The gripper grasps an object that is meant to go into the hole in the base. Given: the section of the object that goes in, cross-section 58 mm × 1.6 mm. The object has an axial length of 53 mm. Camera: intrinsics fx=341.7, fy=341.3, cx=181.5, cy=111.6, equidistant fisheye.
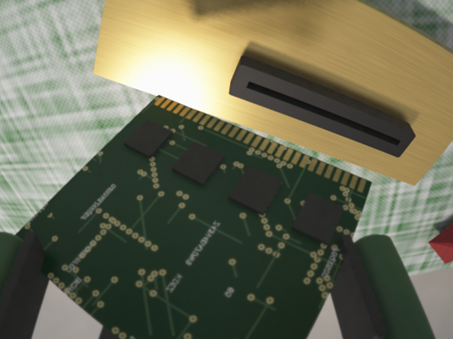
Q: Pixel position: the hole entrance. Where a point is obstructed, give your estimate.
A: (331, 116)
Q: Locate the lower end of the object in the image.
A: (256, 135)
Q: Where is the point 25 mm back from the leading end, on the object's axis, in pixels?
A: (199, 216)
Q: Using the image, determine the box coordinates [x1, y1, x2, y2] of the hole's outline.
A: [246, 81, 400, 145]
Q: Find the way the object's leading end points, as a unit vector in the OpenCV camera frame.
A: [0.57, -0.60, 0.56]
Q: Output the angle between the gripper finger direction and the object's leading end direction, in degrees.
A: 37.2
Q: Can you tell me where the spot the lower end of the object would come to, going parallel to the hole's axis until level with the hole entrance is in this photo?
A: (257, 82)
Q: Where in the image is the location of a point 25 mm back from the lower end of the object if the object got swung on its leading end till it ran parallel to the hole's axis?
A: (253, 219)
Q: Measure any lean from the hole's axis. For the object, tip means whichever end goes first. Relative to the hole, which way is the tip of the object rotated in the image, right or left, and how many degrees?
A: Right, 26.6 degrees
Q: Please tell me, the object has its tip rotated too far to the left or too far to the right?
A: Too far to the right.
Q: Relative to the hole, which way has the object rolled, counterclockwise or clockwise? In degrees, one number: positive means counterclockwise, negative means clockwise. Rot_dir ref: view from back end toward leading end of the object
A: 16.7
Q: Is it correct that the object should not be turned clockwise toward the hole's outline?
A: No
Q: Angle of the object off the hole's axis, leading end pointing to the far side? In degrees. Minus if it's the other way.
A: -2.8
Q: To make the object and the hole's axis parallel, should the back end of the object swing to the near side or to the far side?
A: Near side
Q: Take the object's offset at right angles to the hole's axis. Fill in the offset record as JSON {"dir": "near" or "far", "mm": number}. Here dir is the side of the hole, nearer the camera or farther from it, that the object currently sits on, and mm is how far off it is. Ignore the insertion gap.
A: {"dir": "near", "mm": 17.0}
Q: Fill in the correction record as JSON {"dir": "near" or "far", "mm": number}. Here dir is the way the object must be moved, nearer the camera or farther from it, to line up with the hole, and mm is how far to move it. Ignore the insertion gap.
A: {"dir": "far", "mm": 17.0}
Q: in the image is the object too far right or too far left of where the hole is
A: too far left
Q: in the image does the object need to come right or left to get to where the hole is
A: right
